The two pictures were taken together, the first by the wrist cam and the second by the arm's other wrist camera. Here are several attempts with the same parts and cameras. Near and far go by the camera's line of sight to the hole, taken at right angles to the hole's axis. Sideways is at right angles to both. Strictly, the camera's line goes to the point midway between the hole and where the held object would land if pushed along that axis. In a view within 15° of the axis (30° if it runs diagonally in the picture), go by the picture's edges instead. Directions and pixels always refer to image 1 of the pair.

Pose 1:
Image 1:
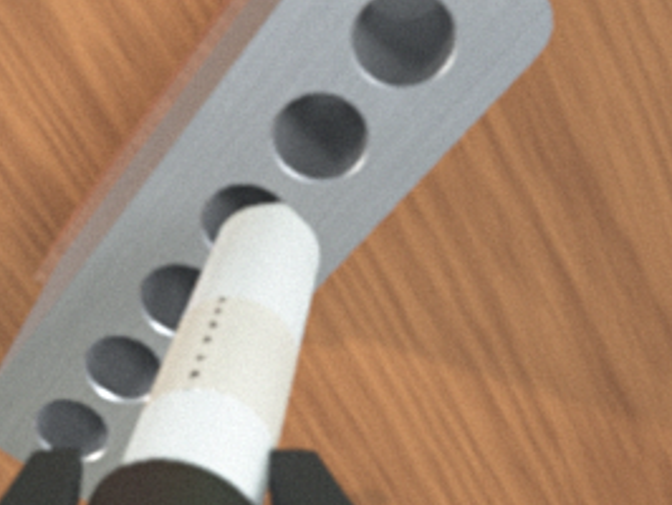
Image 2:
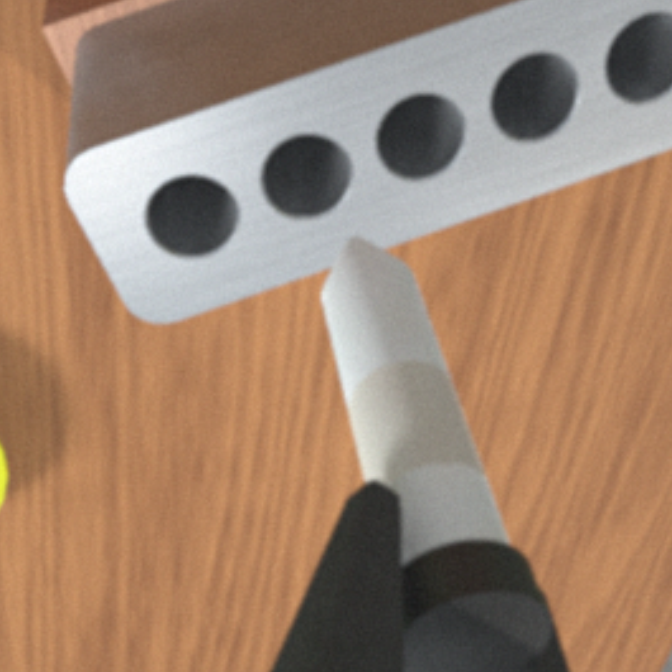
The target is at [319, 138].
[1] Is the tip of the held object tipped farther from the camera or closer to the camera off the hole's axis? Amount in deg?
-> Farther, 3.0°

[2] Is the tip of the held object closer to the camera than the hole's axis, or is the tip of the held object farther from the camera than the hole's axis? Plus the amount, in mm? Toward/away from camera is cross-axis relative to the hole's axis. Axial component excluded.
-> Farther, 2.8 mm

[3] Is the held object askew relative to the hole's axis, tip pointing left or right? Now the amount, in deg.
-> Right, 2.1°
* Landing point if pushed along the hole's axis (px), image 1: [295, 148]
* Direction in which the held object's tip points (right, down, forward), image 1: [0.22, -0.47, 0.85]

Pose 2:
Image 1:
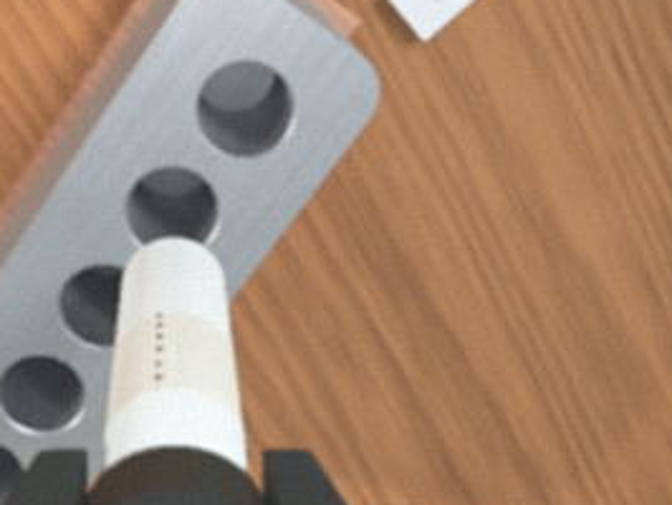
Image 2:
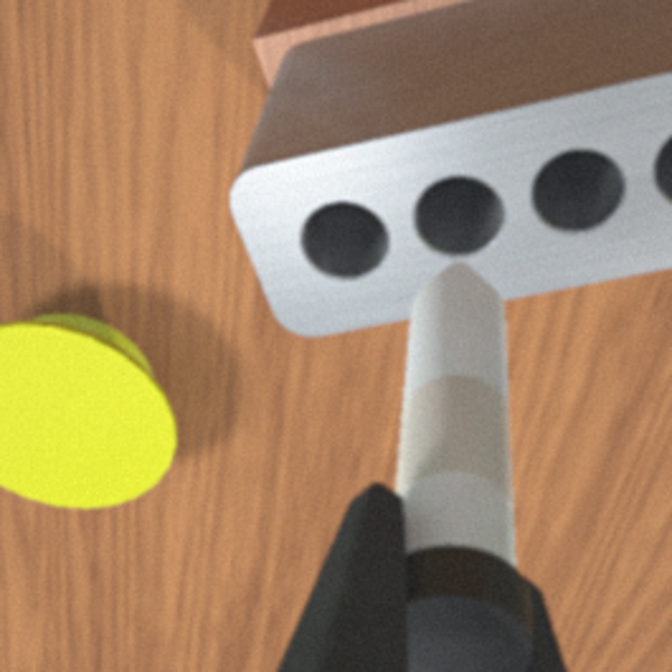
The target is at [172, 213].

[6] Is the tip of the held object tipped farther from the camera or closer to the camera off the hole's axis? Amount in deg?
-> 0.0°

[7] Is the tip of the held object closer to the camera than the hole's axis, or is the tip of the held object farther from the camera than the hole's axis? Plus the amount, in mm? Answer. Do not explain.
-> Farther, 0.4 mm

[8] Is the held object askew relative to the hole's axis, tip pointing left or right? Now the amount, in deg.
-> Left, 0.2°
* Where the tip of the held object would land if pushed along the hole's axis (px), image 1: [173, 215]
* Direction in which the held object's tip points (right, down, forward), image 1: [0.00, -0.37, 0.93]

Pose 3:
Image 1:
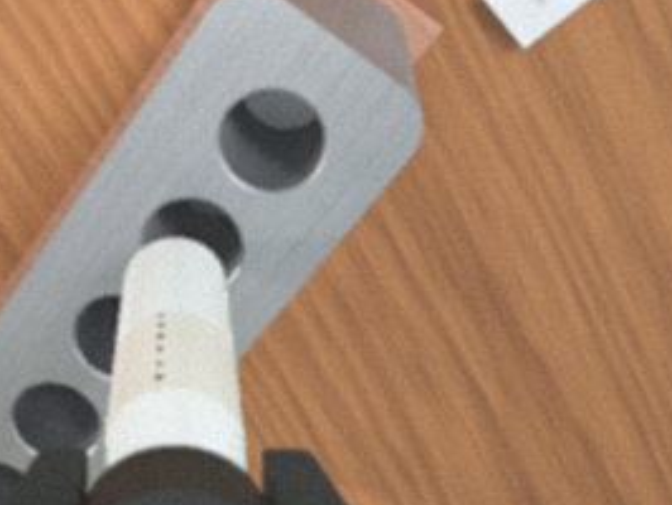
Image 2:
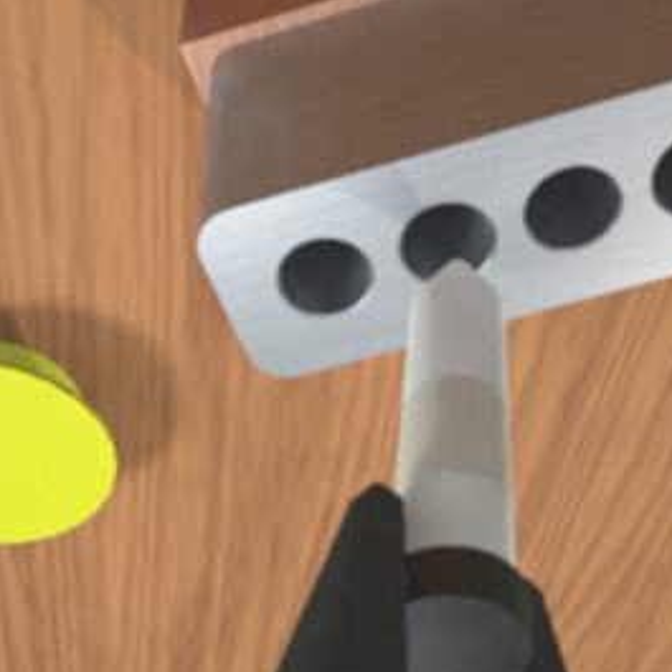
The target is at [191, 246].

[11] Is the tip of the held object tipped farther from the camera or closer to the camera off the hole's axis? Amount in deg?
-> Farther, 5.5°

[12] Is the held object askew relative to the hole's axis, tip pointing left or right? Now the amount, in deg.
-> Left, 7.7°
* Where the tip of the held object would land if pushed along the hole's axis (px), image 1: [179, 242]
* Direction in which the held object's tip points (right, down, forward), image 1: [0.00, -0.37, 0.93]

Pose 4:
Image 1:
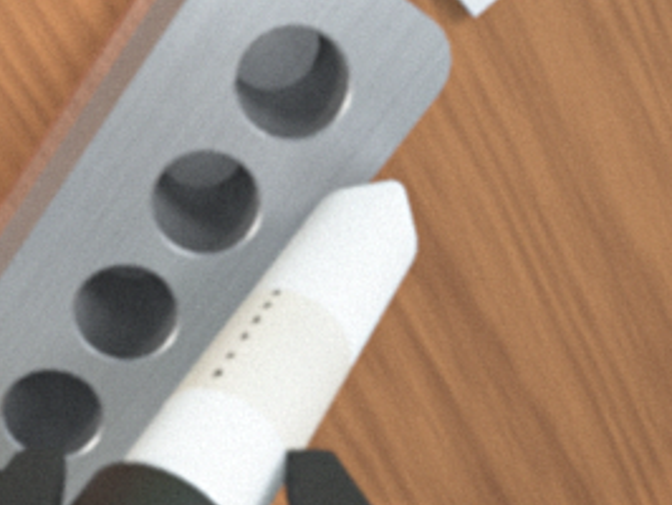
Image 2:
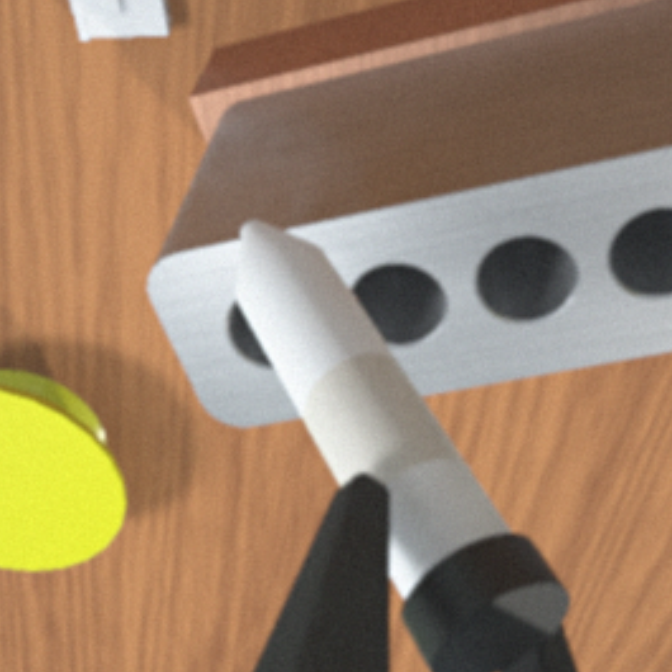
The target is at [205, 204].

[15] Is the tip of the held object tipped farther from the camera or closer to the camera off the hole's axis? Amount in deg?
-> Closer, 1.7°

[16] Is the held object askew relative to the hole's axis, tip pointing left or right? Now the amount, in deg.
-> Right, 29.9°
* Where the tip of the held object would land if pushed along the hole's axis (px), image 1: [388, 186]
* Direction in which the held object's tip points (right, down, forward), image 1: [0.46, -0.51, 0.73]

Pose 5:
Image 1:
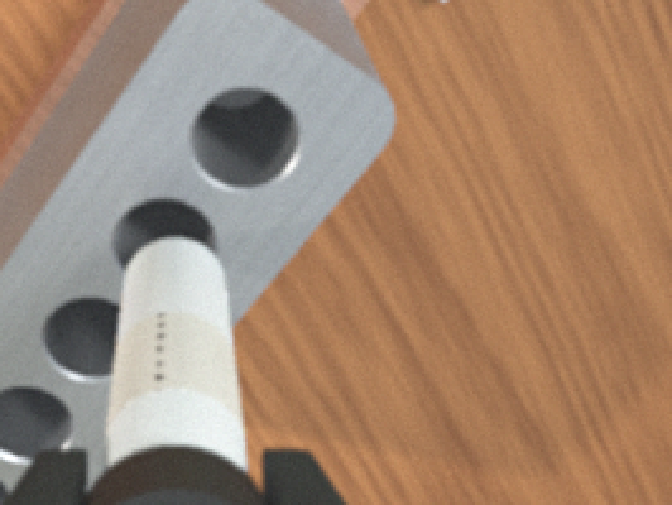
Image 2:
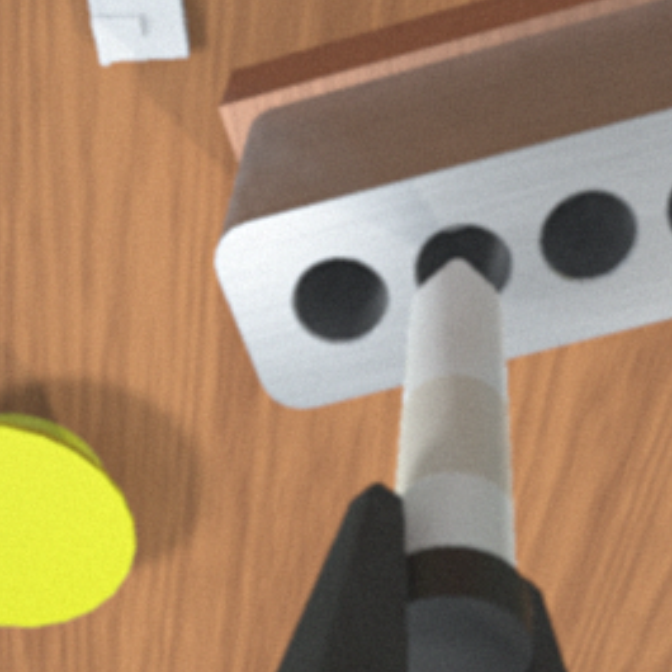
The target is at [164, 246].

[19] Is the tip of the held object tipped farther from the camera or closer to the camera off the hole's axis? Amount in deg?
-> Farther, 7.9°

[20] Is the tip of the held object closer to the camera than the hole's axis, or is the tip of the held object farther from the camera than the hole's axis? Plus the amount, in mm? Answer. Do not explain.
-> Farther, 0.1 mm

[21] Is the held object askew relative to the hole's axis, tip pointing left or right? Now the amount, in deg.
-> Right, 0.1°
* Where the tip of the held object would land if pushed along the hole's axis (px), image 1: [174, 246]
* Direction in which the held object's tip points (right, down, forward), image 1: [0.00, -0.37, 0.93]

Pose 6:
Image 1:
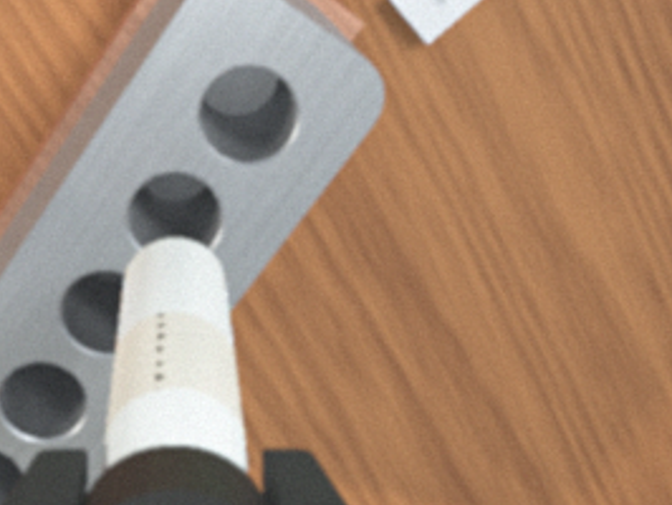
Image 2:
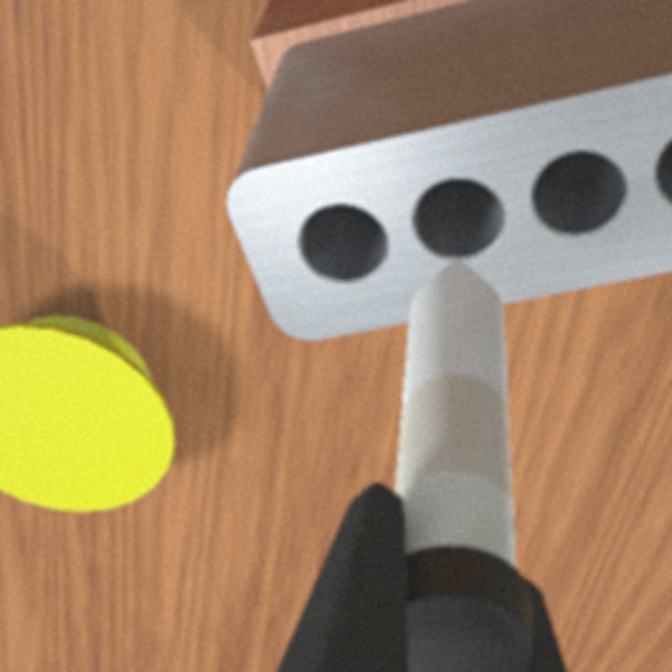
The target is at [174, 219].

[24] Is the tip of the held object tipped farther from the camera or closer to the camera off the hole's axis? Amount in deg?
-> 0.0°

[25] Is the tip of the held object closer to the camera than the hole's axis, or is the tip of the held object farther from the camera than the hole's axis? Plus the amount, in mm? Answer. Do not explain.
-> 0.0 mm

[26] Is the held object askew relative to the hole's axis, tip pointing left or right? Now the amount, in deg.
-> 0.0°
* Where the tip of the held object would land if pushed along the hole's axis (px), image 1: [174, 219]
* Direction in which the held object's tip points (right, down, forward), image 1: [0.00, -0.37, 0.93]
